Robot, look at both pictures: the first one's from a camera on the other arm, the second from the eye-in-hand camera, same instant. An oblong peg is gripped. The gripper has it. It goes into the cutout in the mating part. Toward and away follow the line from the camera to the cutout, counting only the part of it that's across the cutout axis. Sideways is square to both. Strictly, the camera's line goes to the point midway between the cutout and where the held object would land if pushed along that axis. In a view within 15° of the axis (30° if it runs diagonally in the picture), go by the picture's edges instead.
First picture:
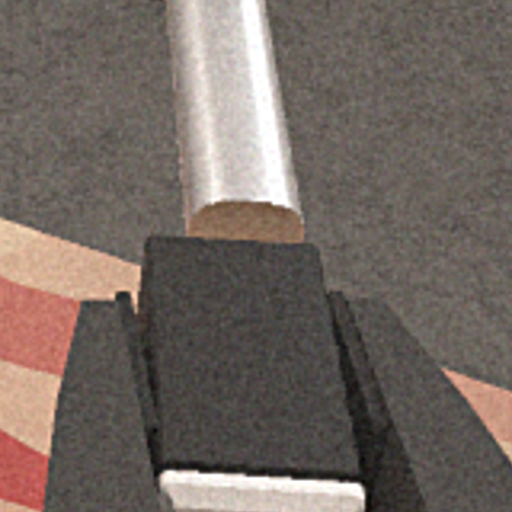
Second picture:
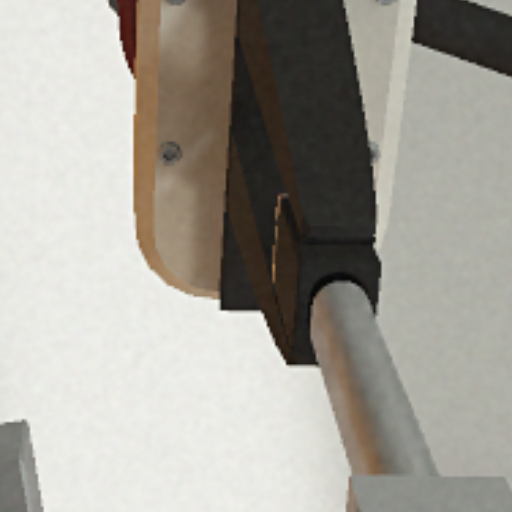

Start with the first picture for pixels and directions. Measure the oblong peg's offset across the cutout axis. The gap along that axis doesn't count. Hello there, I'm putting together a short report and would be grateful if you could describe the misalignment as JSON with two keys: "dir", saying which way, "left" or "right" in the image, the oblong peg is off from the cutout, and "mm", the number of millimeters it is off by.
{"dir": "right", "mm": 2.6}
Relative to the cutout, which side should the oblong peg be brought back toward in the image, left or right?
Left
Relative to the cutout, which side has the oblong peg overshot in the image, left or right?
Right
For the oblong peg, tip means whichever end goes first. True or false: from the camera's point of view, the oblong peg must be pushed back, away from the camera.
False
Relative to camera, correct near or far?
Near
